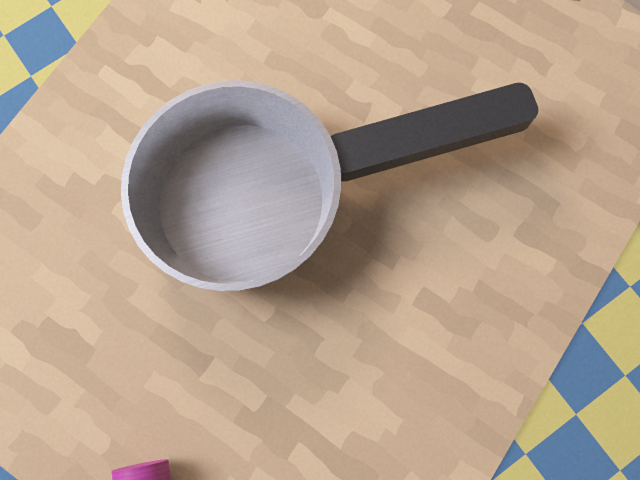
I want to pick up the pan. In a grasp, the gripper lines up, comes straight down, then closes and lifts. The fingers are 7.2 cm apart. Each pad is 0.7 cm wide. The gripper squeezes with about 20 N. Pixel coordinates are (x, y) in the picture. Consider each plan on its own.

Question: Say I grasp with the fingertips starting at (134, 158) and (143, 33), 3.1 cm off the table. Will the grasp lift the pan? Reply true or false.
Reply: false

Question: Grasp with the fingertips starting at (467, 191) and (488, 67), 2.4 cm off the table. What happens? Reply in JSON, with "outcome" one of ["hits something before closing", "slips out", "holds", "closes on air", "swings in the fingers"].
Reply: {"outcome": "swings in the fingers"}
